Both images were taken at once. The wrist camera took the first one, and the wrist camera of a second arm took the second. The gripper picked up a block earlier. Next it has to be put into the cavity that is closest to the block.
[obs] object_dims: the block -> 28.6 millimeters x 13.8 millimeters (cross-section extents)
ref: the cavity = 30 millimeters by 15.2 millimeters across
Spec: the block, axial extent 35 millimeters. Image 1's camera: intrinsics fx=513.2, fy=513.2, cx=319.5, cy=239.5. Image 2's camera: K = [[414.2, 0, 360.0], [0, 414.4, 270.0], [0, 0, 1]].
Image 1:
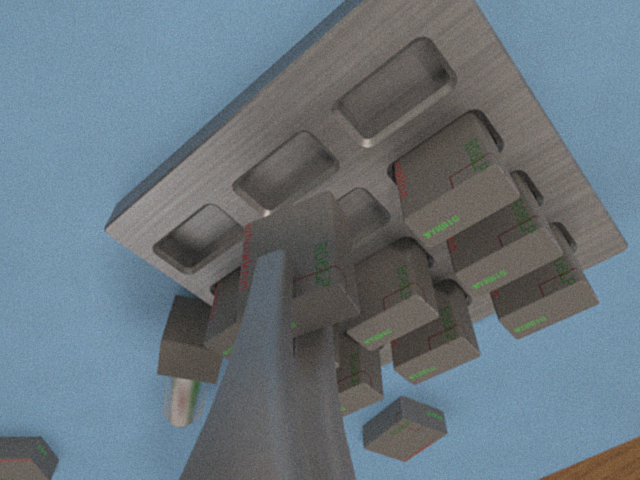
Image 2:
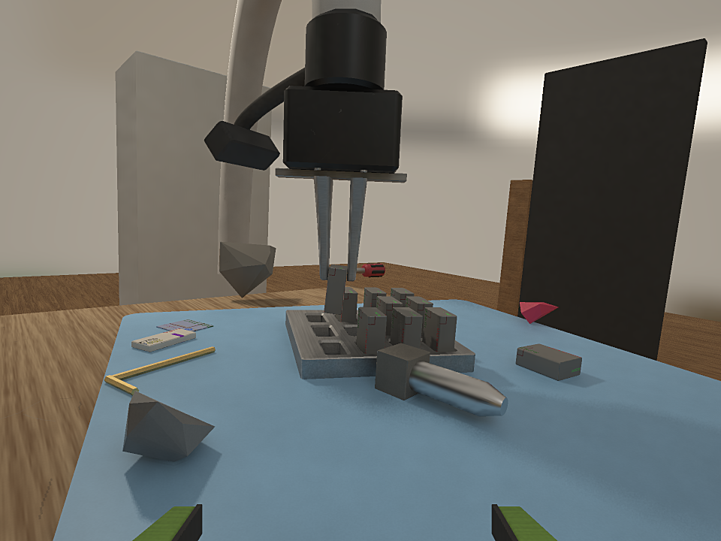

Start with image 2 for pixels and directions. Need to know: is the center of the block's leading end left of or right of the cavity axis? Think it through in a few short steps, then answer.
Leading end at (333, 310), cavity at (324, 330)
Gap along the axis ≈ 16.7 mm
Pushed straight in, it lands at (332, 330)
Its miss has a component of 8.4 px right
Scale that way ≈ 1.24 px/mm
Offset = 8.4 / 1.24 = 6.8 mm
Answer: right
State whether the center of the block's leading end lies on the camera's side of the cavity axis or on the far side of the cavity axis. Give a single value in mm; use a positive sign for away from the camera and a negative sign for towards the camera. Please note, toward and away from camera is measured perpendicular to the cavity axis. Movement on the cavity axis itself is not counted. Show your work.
Image 2: leading end at (333, 310), cavity at (324, 330)
Image 1: leading end at (296, 223), cavity at (285, 176)
Let g be the gap along the axis, d the offset away from image 2's camera, and s the offset to the right in image 2
s ≈ 6.8 mm
In image 2 it looks 16.3 mm out along the axis: 0.96 g + 0.28 d = 16.3
In image 1 it looks 5.0 mm across the axis (right is positive): 0.79 d + 0.62 s = 5.0
Solving: g = 16.7 mm, d = 1.0 mm
Answer: 1.0
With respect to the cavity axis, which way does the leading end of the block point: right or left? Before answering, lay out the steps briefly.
Leading end at (333, 310)
30 mm back along its center line: (338, 273)
If it were straight, that would be at (335, 273)
The difference has a component of 2.6 px right
At about 1.26 px/mm, that's 2.6 / 1.26 = 2.1 mm
Its rear end leans asin(2.1 / 30) = 4° that way, so its leading end points left
Answer: left
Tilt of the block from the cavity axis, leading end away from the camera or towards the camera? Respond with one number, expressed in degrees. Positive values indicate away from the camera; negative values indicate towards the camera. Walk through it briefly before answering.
If it were straight, the block would be seen about 77° from end-on
It's seen about 78° from end-on
Its rear end leans 78 - 77 = 1° away from the camera, so its leading end points towards the camera
Answer: -1
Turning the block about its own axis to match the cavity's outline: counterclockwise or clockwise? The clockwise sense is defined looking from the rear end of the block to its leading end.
counterclockwise
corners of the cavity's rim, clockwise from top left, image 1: (234, 187), (304, 132), (337, 166), (268, 215)
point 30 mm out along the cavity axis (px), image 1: (278, 238)
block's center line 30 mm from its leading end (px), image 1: (297, 300)
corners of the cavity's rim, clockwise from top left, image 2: (312, 325), (330, 325), (336, 335), (317, 335)
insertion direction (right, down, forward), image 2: [-0.06, 0.99, 0.13]
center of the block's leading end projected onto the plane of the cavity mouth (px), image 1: (299, 190)
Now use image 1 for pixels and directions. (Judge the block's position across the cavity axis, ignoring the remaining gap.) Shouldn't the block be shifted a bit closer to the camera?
Yes
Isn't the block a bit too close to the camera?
No
